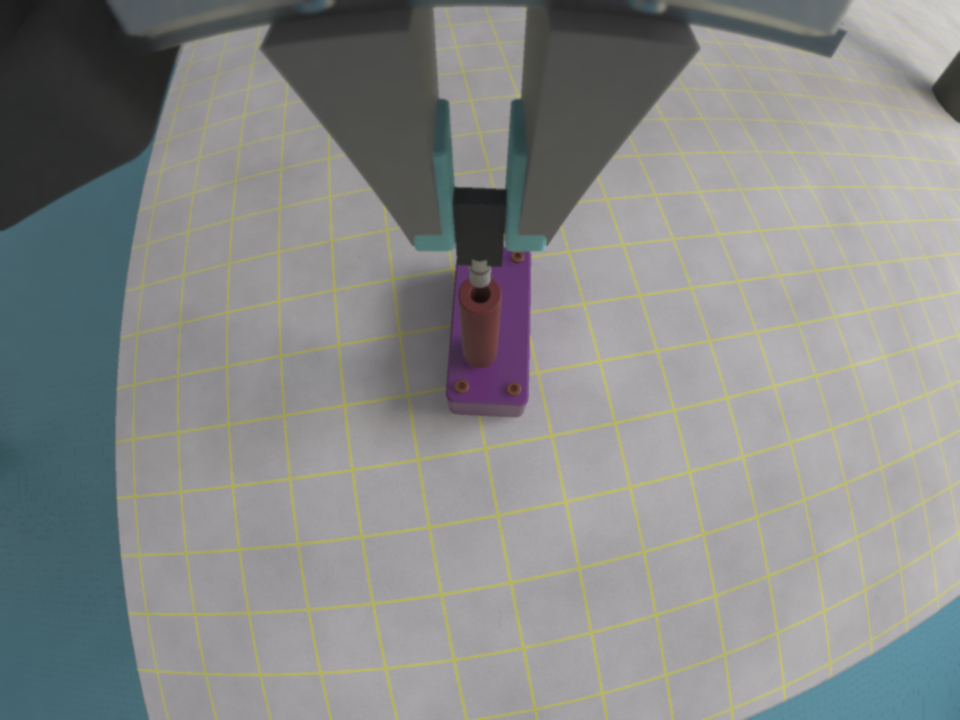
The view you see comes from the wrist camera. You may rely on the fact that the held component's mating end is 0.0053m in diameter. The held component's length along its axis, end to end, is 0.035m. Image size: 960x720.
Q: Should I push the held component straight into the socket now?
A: Yes. It's lined up and straight, so guide it straight in.
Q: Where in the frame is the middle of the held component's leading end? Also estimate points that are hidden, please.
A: (480, 278)
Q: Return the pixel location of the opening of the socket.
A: (480, 293)
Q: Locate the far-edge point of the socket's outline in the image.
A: (480, 284)
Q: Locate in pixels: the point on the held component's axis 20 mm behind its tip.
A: (480, 236)
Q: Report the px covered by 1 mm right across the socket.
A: 3.7
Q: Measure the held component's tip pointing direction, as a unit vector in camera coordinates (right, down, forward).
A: [0.00, 0.32, 0.95]
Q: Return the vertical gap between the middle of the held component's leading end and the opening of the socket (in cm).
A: 0.87
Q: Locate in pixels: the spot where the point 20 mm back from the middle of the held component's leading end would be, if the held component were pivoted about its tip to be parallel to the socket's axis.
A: (480, 236)
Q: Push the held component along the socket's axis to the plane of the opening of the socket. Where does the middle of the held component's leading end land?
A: (480, 293)
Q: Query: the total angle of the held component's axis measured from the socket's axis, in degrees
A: 0
